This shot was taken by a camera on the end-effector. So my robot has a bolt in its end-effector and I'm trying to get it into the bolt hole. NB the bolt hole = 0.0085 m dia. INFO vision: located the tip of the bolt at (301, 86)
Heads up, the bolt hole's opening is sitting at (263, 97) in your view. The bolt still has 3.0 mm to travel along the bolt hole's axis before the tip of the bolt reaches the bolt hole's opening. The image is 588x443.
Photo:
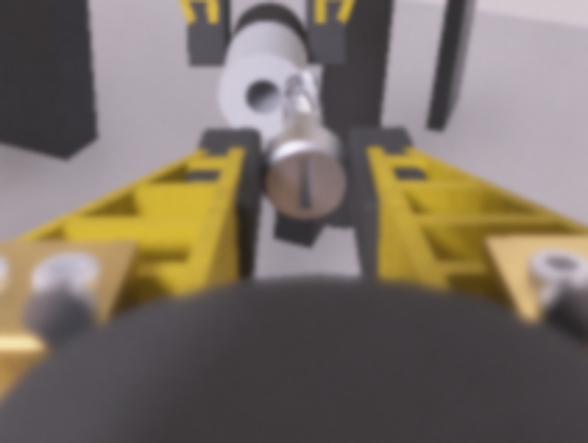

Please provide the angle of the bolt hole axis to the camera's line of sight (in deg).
22°
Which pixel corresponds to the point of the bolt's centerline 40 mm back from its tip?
(305, 178)
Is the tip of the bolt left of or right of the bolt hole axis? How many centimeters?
right, 0.83 cm
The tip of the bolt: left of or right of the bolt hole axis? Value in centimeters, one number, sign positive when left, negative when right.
-0.83
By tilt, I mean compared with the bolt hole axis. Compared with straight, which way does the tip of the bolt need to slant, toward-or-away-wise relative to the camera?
Away from the camera
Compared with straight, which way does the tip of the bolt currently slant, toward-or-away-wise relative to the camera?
Toward the camera
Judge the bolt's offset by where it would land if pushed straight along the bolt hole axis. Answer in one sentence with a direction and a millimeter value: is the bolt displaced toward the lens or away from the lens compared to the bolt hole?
It is displaced 4.1 mm toward the lens.
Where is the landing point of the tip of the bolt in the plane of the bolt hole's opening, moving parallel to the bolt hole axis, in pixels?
(301, 81)
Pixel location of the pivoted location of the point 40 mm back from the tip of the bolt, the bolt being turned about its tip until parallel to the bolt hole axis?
(302, 169)
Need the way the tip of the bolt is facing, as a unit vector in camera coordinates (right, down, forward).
[-0.01, -0.48, 0.88]
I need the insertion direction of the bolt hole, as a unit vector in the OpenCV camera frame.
[0.01, -0.45, 0.89]
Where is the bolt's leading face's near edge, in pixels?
(302, 70)
